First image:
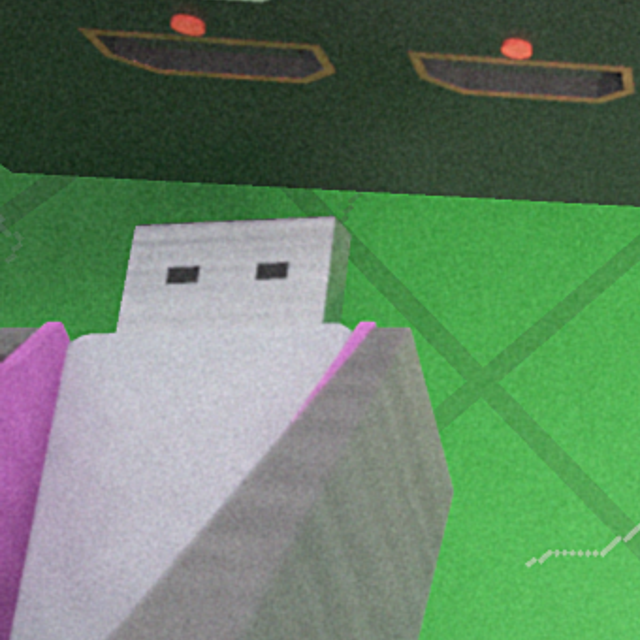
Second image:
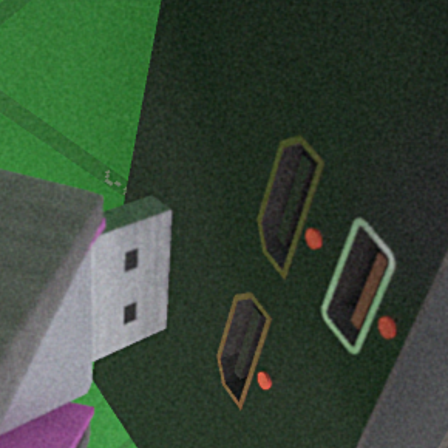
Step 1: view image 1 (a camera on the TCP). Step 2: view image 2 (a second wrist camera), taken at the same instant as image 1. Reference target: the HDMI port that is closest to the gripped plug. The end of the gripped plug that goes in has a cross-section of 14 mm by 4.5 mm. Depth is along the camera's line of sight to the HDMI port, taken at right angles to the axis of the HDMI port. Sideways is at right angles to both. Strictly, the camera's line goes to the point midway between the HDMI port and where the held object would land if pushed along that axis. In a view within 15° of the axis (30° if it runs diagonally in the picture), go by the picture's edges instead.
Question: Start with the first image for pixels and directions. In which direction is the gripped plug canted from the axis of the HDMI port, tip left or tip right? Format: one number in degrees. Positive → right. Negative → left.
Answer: 1.8
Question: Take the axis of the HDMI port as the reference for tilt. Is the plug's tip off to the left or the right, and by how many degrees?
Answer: The right, 1.8°
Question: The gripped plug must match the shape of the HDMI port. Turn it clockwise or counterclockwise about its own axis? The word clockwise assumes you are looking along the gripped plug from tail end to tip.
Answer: clockwise
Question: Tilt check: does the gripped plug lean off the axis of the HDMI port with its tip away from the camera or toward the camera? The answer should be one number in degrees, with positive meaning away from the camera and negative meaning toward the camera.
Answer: 8.7
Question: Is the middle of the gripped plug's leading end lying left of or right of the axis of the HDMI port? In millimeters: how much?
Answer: right, 3.4 mm
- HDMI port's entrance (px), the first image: [217, 58]
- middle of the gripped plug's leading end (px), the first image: [251, 233]
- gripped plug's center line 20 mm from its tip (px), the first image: [212, 500]
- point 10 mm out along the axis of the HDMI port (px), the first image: [202, 185]
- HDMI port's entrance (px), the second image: [286, 202]
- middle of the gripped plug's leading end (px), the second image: [155, 258]
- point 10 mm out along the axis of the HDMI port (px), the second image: [195, 221]
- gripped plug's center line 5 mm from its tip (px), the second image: [107, 277]
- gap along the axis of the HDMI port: 13.5 mm
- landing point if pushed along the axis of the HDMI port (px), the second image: [278, 229]
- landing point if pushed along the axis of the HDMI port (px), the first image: [270, 61]
